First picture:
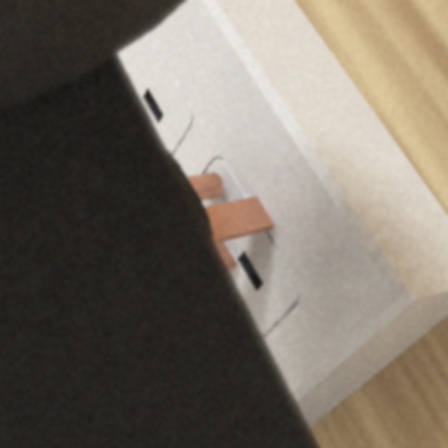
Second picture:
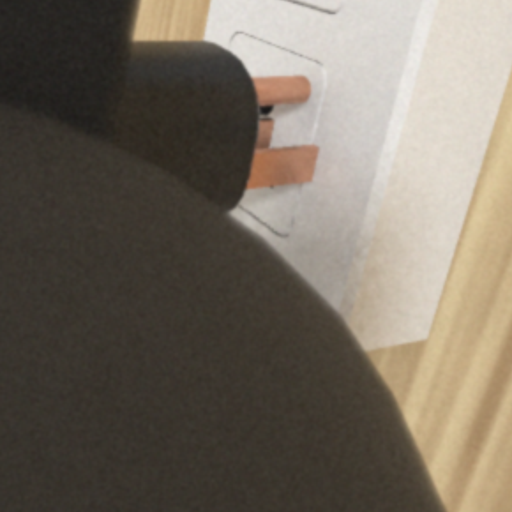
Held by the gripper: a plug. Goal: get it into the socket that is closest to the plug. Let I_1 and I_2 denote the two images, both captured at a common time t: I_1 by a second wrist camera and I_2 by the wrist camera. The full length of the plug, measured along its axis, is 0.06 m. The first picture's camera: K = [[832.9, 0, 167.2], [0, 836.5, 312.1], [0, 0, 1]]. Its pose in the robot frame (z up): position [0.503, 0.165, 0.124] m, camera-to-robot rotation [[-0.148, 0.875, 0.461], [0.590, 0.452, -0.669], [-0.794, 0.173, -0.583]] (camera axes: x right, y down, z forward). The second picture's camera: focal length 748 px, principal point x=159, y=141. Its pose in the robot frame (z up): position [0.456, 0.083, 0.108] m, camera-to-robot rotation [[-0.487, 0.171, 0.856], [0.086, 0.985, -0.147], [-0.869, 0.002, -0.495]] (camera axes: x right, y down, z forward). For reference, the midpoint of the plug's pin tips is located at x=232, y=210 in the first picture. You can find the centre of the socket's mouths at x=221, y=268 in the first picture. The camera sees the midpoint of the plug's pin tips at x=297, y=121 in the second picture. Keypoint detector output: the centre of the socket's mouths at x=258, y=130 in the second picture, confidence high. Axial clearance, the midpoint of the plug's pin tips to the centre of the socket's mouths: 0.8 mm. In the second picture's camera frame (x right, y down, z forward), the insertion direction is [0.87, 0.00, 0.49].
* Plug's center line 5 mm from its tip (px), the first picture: x=212, y=214
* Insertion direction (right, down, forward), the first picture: [0.79, -0.17, 0.58]
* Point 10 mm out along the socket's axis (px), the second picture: x=214, y=129
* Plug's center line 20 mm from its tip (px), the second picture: x=199, y=128
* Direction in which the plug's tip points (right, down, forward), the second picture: [0.88, -0.07, 0.48]
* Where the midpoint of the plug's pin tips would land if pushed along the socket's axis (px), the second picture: x=300, y=121
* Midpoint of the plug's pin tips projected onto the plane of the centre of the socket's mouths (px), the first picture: x=235, y=209

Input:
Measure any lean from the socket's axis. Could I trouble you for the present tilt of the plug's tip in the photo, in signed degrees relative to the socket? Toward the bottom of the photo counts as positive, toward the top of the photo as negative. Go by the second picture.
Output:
-4°

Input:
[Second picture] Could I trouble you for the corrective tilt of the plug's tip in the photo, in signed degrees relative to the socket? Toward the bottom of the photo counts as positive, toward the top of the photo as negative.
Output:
+4°

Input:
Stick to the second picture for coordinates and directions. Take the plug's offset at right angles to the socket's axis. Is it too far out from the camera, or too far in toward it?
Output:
Too far in toward the camera, 12 mm.

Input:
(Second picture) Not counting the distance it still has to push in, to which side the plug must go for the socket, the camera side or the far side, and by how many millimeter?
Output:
To the far side, 12 mm.

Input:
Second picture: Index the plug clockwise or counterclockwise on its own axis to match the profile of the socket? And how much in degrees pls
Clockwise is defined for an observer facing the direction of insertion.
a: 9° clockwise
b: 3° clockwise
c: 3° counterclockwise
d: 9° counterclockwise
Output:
c

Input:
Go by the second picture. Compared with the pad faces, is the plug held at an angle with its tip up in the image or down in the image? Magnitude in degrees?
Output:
5° up

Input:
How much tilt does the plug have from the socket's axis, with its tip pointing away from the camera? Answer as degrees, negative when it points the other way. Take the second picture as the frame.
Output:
-1

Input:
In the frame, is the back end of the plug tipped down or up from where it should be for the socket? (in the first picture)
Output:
down

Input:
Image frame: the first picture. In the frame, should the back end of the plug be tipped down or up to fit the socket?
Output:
up
